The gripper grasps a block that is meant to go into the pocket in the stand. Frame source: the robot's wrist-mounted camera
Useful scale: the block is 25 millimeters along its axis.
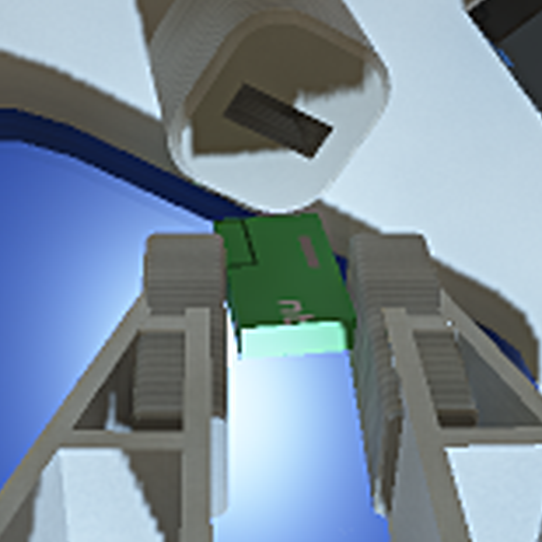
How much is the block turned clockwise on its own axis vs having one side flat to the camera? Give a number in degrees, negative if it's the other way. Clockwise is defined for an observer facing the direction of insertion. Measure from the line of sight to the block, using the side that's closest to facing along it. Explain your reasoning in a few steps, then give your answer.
Across its tip, its midline runs from [213, 234] to [316, 227]
Square to the camera, that would run from [215, 246] to [315, 215]
So it's rolled about 16° clockwise
So: 16
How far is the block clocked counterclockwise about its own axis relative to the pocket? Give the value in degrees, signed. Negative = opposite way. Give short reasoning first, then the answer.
Across its tip, its midline runs from [213, 234] to [316, 227]
Matched to the pocket, that would run from [221, 211] to [307, 250]
So it's rolled about 31° counterclockwise
So: 31
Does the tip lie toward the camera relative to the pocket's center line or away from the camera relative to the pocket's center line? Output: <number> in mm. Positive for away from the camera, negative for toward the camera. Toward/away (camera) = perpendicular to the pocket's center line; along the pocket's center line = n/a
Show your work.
Tip at [265, 231], pocket at [278, 121]
Gap along the axis ≈ 9.6 mm
Pushed straight in, it lands at [253, 196]
Its miss has a component of 61.3 px away from the camera
Scale that way ≈ 5.73 px/mm
Offset = 61.3 / 5.73 = 10.7 mm
So: 10.7
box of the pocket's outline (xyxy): [221, 82, 334, 159]
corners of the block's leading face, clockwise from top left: [213, 219], [317, 212], [315, 242], [213, 249]
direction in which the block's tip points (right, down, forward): [-0.13, -0.58, 0.80]
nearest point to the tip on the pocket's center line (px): [291, 153]
